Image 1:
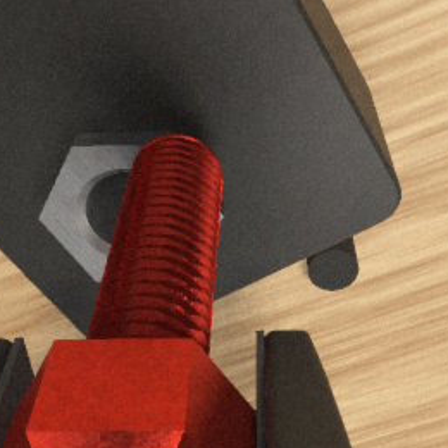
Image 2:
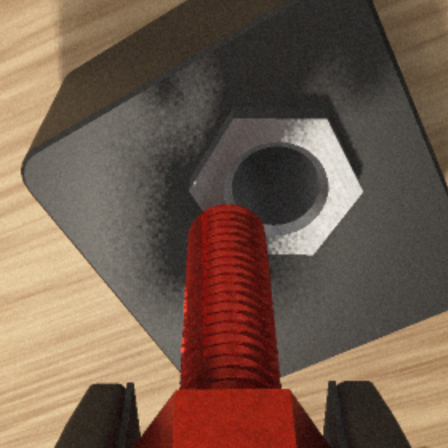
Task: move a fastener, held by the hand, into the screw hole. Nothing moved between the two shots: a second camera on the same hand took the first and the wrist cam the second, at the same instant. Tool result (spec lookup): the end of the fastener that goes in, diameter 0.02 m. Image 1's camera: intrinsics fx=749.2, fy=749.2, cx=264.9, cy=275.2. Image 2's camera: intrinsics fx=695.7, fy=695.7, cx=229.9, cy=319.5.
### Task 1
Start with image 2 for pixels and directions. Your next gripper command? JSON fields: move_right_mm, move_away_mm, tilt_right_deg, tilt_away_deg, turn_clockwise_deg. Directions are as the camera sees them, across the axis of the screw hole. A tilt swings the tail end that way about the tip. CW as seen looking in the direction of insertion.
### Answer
{"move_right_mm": 12.6, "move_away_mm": -11.2, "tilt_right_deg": 0, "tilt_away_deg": 0, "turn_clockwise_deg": 0}
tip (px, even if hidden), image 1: (177, 172)
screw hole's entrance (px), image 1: (131, 217)
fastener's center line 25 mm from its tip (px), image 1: (167, 237)
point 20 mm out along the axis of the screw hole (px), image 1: (118, 269)
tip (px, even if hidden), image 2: (227, 236)
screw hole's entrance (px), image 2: (276, 191)
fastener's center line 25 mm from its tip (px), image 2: (228, 295)
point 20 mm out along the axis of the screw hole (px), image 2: (281, 235)
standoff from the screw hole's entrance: 1.1 mm
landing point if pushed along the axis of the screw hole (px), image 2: (227, 234)
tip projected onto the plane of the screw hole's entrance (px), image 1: (178, 170)
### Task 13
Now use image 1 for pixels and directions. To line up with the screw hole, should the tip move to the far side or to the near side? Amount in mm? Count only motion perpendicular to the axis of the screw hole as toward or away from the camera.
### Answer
14.8 mm to the far side
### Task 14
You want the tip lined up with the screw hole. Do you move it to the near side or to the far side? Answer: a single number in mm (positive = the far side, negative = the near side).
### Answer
14.8
